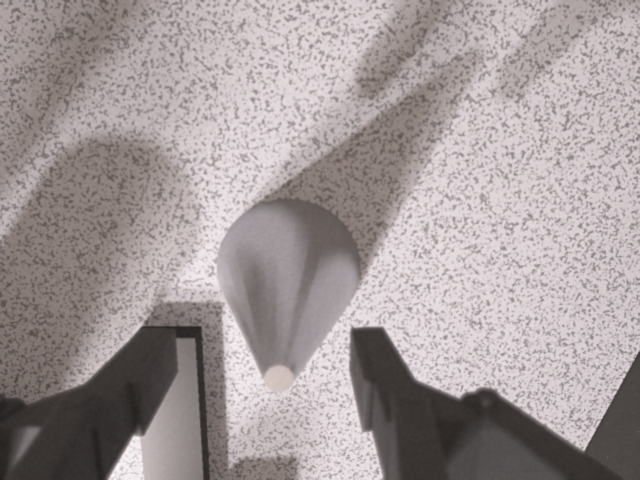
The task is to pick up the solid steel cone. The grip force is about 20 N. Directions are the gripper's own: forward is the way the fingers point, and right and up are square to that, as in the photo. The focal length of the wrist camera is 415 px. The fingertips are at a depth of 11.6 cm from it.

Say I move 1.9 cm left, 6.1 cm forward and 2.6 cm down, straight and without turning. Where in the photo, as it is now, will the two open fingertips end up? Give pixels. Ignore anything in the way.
(177, 336) and (289, 335)

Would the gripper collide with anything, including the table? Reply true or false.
true
